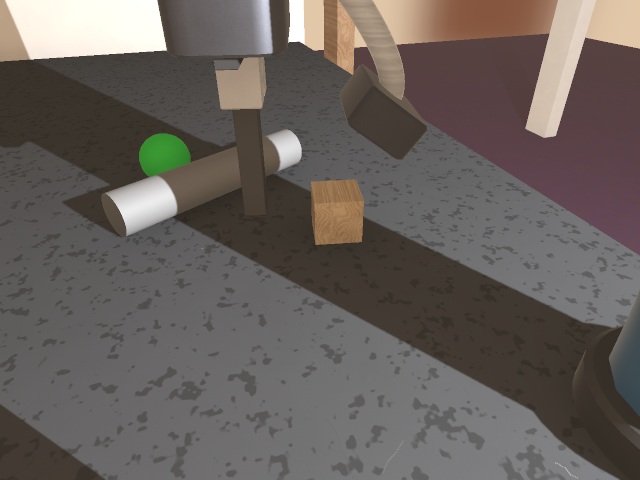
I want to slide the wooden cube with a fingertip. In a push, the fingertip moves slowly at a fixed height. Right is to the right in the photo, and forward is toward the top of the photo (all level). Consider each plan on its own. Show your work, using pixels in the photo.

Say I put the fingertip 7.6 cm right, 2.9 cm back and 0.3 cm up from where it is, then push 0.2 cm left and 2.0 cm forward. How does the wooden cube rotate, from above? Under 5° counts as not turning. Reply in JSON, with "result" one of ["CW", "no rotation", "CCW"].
Center of mass: (336, 211)
Path: (365, 227) to (360, 212)
Looking along the push, its line passes 1.6 cm right of the center of mass.
Pushing on the right turns it counterclockwise.
Answer: {"result": "CCW"}

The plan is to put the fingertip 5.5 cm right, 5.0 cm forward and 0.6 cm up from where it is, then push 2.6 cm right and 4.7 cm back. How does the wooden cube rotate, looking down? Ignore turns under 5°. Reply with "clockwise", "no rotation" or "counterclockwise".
Center of mass: (336, 211)
Path: (330, 173) to (368, 200)
Looking along the push, its line passes 2.0 cm left of the center of mass.
Pushing on the left turns it clockwise.
Answer: clockwise

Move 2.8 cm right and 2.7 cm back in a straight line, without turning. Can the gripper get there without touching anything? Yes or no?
Path of the gripper's tip: (256, 210) to (293, 229)
Height above the table: 2.0 cm to 2.0 cm
Nothing is in the way.
Answer: Yes

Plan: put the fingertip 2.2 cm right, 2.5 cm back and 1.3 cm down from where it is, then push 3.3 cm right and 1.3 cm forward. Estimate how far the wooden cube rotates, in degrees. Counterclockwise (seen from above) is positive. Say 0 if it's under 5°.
Center of mass: (336, 211)
Path: (285, 244) to (332, 233)
Looking along the push, its line passes 1.2 cm right of the center of mass.
Pushing on the right turns it counterclockwise.
Answer: 23
